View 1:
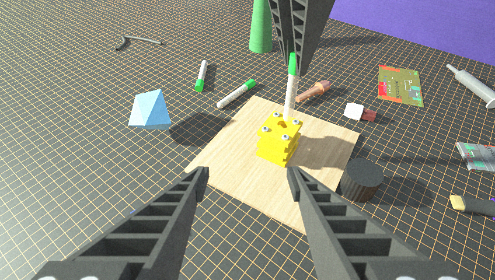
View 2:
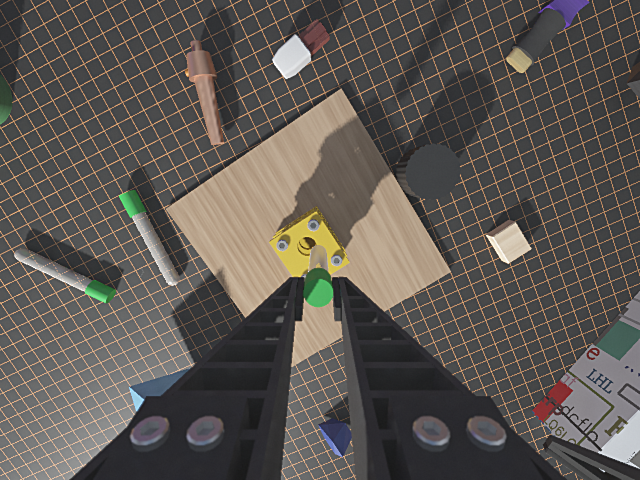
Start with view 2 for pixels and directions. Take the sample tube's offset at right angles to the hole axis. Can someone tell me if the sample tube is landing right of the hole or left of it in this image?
It's landing right of it.
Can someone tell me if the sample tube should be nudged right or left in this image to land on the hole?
It should be nudged left.
